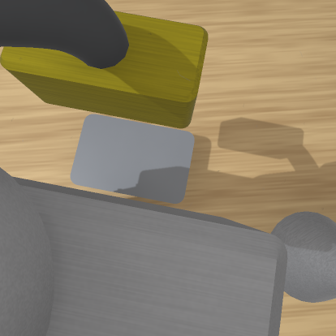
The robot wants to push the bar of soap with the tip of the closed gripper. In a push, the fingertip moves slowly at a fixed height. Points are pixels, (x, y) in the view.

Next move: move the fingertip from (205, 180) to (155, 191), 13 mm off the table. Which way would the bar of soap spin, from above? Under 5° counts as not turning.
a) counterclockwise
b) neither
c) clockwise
c
